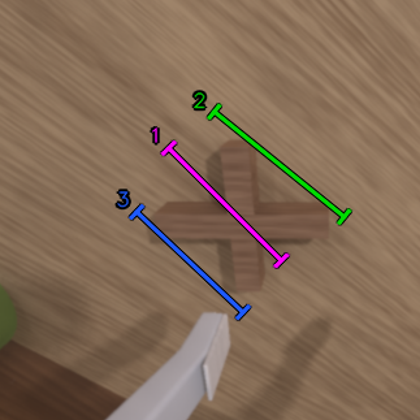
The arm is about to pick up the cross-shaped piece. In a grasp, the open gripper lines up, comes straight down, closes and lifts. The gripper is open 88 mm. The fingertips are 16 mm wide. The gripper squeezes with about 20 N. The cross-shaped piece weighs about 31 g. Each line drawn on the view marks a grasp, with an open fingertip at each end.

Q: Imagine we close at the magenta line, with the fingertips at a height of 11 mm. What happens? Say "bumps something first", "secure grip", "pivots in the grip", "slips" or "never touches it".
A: secure grip
